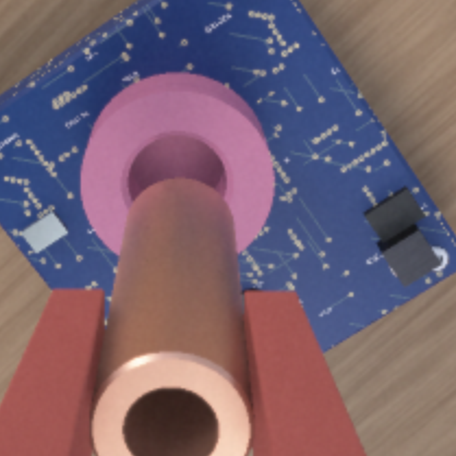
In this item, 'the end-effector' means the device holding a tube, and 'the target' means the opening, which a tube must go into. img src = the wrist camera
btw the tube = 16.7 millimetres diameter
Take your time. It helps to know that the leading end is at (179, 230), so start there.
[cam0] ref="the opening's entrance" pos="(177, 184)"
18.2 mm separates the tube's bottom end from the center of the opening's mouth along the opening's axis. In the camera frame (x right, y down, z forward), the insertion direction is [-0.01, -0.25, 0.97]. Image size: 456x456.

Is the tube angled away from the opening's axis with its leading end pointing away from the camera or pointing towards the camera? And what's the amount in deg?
away, 1°
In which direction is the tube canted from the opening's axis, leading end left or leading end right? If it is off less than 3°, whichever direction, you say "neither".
neither
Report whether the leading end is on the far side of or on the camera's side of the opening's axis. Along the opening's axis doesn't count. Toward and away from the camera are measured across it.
far side
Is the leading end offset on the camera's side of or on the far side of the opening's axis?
far side
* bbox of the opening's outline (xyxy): [127, 137, 227, 231]
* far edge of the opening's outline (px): (177, 231)
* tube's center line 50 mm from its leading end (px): (171, 410)
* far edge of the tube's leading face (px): (179, 280)
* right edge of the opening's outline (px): (227, 185)
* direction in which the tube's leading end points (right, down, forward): [0.01, -0.23, 0.97]
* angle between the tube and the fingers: 4°
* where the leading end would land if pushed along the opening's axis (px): (179, 188)
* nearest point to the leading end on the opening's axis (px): (177, 225)
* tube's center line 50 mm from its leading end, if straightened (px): (180, 416)
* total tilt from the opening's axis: 1°
